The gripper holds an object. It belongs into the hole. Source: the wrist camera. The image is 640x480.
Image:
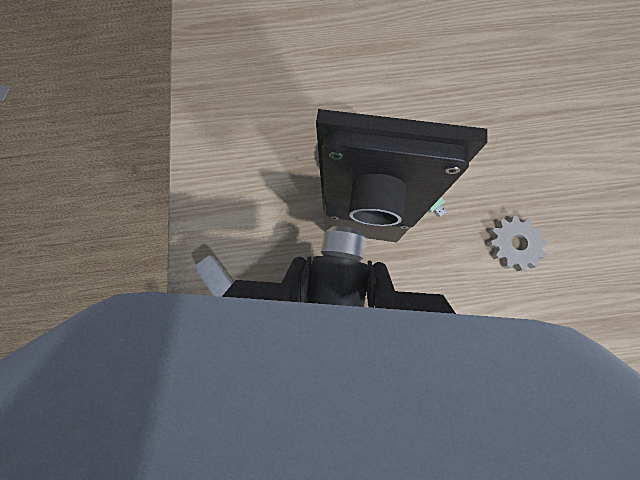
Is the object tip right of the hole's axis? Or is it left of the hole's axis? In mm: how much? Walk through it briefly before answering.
Tip at (345, 230), hole at (375, 217)
Gap along the axis ≈ 6.4 mm
Pushed straight in, it lands at (347, 216)
Its miss has a component of 27.3 px left
Scale that way ≈ 2.32 px/mm
Offset = 27.3 / 2.32 = 11.8 mm
=> left, 11.8 mm

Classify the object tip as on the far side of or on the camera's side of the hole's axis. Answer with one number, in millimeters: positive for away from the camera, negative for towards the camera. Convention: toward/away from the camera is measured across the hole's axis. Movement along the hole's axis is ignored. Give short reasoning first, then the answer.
Tip at (345, 230), hole at (375, 217)
Gap along the axis ≈ 6.4 mm
Pushed straight in, it lands at (347, 216)
Its miss has a component of 1.7 px away from the camera
Scale that way ≈ 0.71 px/mm
Offset = 1.7 / 0.71 = 2.4 mm
=> 2.4

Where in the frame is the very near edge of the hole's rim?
(377, 210)

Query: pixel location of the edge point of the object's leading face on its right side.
(360, 232)

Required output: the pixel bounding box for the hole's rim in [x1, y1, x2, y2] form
[352, 210, 398, 224]

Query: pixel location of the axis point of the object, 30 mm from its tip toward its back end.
(335, 300)

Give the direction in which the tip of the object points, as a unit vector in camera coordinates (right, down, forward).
[0.16, -0.96, 0.21]

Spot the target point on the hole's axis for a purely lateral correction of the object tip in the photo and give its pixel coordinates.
(373, 232)

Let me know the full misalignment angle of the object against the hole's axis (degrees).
2°
